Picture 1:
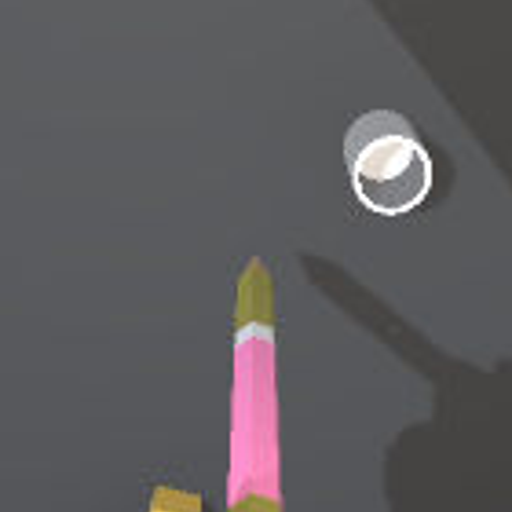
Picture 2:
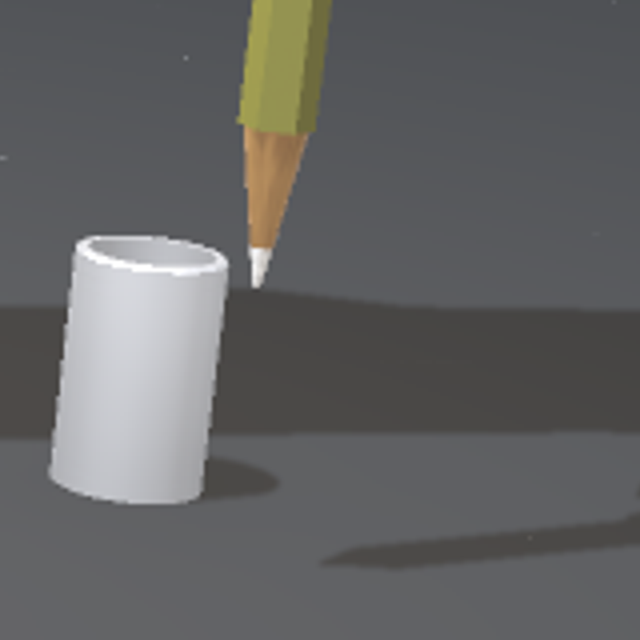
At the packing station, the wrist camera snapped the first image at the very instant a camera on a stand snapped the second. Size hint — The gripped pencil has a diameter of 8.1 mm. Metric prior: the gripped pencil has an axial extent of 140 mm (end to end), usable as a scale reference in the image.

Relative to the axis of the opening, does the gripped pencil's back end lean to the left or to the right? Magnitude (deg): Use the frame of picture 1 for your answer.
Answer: 0°
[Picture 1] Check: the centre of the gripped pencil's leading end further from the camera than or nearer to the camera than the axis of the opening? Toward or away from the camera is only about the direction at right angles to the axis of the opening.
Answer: Further
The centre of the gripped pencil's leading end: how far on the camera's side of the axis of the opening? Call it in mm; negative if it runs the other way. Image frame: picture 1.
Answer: -11.2
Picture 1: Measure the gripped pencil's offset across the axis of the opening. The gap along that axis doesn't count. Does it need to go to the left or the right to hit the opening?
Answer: right
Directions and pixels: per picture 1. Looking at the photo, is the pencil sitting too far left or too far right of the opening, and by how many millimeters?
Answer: Too far left, 33.1 mm
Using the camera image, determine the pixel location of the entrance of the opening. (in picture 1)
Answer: (392, 175)
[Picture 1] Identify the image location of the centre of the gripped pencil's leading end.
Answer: (255, 258)
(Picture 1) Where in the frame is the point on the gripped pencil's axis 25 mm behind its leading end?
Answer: (255, 297)
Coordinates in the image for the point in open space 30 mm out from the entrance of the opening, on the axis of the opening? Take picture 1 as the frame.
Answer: (408, 214)
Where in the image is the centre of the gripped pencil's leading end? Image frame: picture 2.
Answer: (256, 286)
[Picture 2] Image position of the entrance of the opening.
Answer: (152, 251)
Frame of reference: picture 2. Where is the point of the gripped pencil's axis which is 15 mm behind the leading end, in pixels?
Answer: (273, 148)
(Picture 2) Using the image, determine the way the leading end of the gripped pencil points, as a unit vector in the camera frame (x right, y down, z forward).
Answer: [-0.09, 0.96, 0.25]
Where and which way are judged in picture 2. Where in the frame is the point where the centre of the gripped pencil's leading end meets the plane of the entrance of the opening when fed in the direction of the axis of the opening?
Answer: (251, 326)
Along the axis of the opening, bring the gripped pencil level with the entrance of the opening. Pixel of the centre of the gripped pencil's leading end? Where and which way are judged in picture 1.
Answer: (255, 252)
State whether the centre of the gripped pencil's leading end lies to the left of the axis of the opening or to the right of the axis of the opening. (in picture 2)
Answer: Right
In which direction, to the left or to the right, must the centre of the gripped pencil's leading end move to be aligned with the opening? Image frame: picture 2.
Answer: Left
